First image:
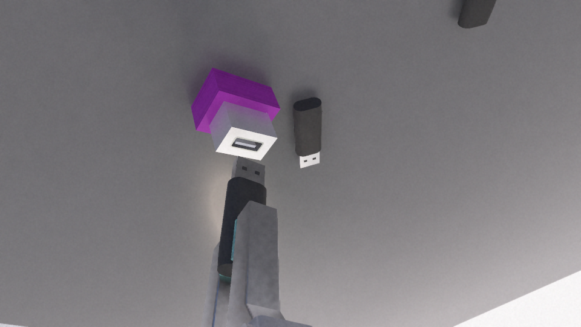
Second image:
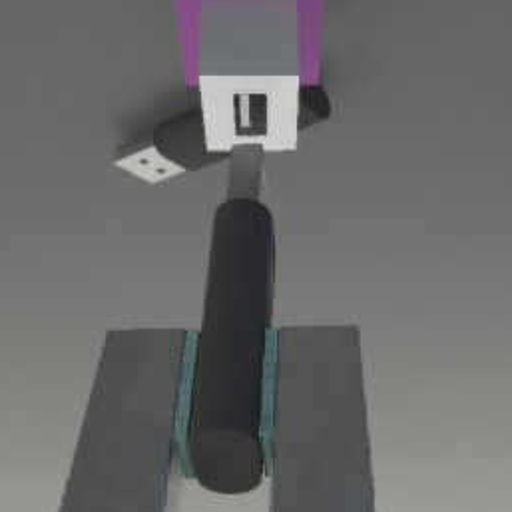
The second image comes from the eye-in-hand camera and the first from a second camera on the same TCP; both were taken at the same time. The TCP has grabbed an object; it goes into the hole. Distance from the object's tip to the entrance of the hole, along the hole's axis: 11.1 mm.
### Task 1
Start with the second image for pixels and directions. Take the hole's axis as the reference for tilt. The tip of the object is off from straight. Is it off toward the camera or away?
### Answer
away

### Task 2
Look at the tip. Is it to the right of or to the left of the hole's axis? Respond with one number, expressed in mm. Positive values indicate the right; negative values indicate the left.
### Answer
0

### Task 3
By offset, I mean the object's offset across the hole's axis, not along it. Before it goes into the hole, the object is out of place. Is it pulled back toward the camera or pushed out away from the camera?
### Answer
Pulled back

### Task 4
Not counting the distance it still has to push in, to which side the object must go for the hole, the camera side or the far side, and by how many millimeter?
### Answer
To the far side, 2 mm.
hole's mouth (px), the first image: (247, 144)
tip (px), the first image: (249, 163)
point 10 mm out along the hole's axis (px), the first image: (252, 162)
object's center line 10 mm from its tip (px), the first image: (247, 182)
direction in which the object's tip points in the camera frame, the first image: [-0.02, -0.70, 0.72]
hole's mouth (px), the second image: (250, 115)
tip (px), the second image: (250, 172)
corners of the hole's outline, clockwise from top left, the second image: (232, 93), (266, 93), (267, 135), (235, 135)
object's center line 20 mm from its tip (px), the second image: (242, 277)
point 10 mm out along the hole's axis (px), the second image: (250, 172)
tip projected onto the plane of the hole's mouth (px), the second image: (250, 108)
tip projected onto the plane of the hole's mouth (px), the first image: (242, 143)

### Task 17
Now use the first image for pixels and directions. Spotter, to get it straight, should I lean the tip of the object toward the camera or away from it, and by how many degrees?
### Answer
Toward the camera, 9°

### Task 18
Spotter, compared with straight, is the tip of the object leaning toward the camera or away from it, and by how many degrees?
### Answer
Away from the camera, 9°

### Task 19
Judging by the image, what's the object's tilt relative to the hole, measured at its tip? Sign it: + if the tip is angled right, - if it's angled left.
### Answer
15°
